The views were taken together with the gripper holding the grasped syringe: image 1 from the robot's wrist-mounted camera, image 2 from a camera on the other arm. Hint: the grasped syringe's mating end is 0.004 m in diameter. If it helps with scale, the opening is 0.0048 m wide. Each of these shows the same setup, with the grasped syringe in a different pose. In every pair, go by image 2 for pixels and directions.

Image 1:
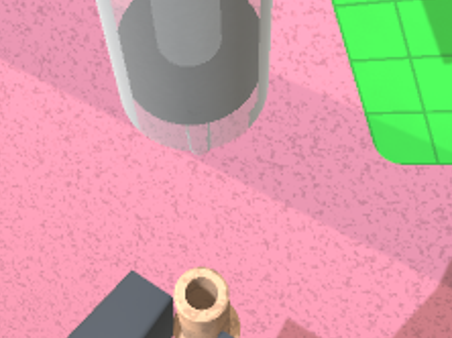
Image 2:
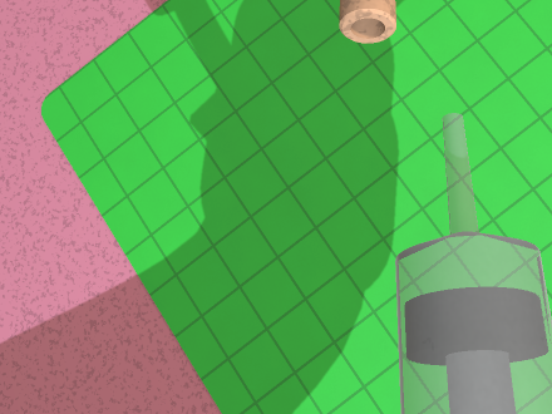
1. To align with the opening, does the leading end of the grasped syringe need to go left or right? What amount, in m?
left, 0.0115 m
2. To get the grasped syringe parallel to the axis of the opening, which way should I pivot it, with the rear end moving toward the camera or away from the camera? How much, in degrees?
0°
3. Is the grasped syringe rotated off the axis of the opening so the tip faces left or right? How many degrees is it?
0°
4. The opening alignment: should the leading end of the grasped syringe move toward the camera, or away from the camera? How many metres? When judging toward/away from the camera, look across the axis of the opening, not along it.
toward, 0.0170 m

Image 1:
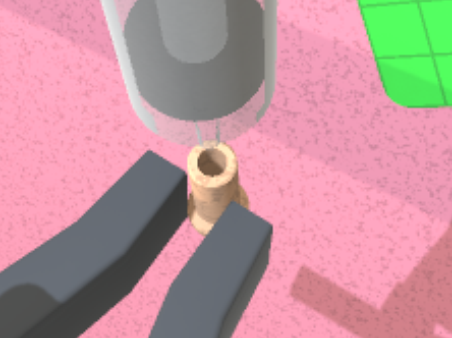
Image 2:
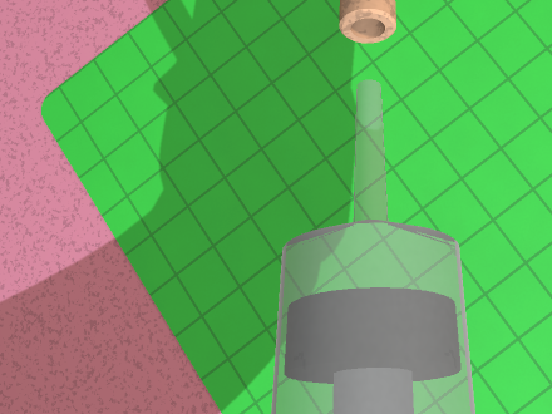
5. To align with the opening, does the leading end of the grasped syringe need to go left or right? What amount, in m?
0.0000 m
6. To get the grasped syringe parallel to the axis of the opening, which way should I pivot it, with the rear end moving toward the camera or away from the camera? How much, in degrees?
0°
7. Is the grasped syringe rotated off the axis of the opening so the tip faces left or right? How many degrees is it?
0°
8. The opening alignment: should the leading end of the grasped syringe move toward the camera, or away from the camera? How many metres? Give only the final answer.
0.0000 m

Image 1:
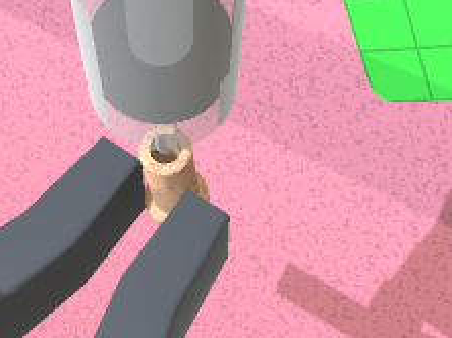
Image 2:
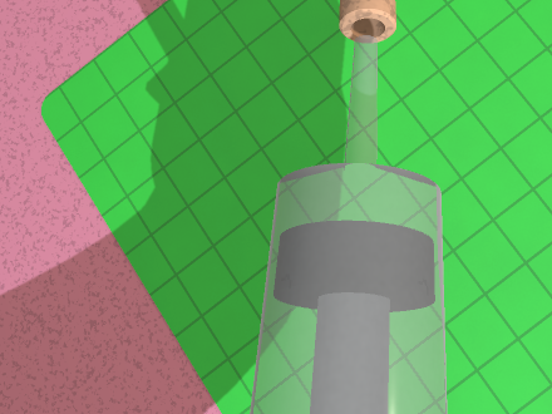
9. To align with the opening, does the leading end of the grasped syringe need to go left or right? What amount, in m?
right, 0.0003 m
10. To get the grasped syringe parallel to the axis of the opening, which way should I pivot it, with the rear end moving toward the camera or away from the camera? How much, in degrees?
toward, 3°
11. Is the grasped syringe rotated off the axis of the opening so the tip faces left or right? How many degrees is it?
right, 3°
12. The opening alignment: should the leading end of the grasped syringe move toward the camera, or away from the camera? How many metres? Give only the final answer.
toward, 0.0002 m

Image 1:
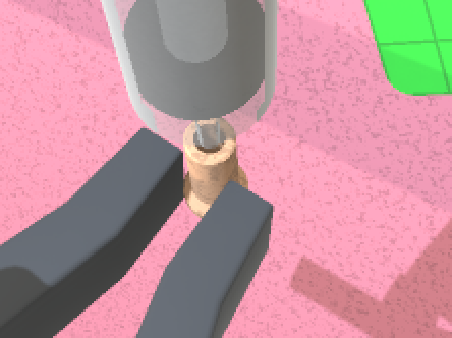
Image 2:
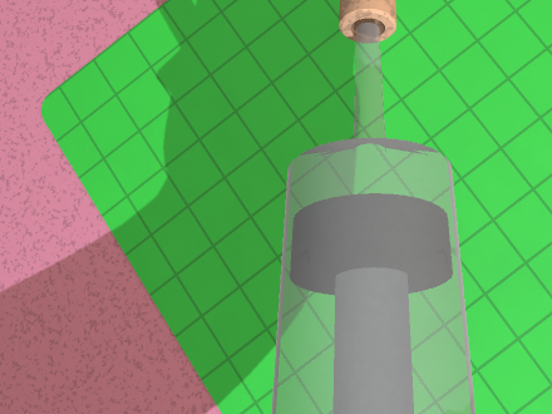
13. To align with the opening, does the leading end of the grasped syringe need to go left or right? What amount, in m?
0.0000 m
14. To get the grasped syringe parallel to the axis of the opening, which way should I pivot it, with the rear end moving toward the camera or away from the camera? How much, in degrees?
0°
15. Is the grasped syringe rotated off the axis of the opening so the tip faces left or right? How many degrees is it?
0°
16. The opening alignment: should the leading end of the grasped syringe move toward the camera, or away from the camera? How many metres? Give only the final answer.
0.0000 m

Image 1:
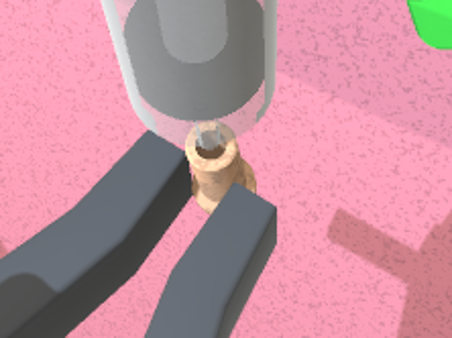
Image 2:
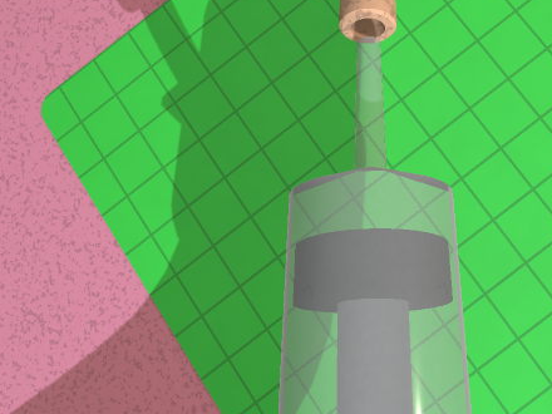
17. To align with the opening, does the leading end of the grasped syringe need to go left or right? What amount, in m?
0.0000 m
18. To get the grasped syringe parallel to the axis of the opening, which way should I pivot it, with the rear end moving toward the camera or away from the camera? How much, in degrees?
toward, 5°
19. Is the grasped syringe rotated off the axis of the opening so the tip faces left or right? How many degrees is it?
0°
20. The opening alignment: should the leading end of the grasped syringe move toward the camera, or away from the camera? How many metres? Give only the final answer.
0.0000 m
